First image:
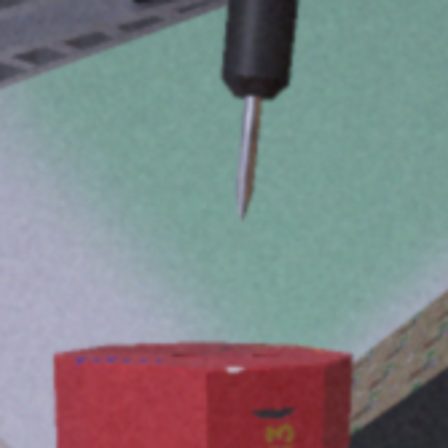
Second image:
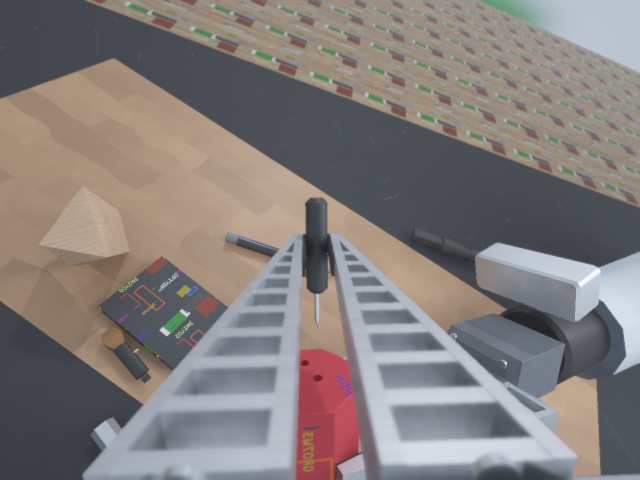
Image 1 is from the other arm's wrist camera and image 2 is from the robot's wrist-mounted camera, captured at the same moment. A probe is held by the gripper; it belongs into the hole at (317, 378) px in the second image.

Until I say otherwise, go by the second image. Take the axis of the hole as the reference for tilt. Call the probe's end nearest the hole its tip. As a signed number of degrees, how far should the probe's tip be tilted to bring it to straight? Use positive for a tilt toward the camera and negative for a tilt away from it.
-6°

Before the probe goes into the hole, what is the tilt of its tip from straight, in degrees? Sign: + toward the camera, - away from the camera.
+6°

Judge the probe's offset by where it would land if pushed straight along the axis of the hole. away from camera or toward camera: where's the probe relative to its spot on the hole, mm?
away from camera, 9 mm
